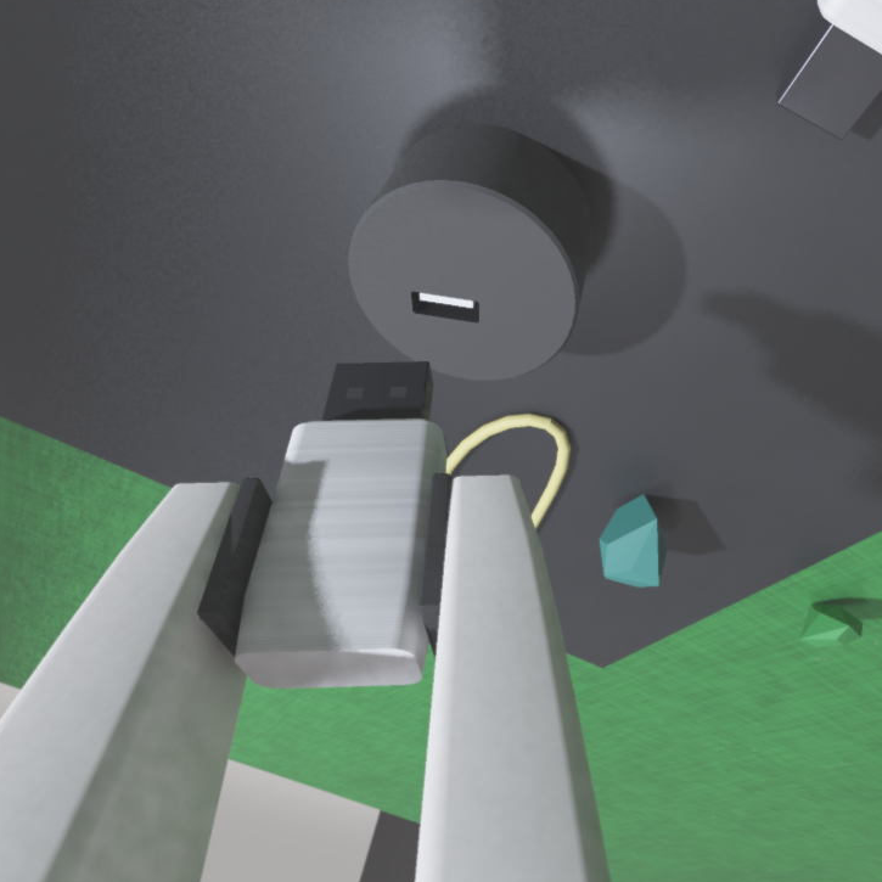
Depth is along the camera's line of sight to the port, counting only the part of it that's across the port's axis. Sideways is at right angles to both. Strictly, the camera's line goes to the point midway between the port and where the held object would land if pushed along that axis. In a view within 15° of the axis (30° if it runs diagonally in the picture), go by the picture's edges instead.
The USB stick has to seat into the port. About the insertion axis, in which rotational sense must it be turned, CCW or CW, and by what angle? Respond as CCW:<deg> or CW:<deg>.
CW:4

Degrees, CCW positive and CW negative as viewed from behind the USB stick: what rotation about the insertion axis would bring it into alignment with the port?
-4°

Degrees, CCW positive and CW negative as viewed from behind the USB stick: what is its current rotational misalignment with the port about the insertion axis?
4°

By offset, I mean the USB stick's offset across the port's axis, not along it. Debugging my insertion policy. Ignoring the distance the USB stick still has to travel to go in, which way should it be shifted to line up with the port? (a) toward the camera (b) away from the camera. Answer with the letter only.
b

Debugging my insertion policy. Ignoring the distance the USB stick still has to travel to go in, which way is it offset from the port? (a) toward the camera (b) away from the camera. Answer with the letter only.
a

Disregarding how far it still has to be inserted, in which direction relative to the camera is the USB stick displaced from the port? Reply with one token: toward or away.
toward

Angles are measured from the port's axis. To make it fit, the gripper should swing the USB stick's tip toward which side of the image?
Right

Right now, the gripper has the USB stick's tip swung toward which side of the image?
Left
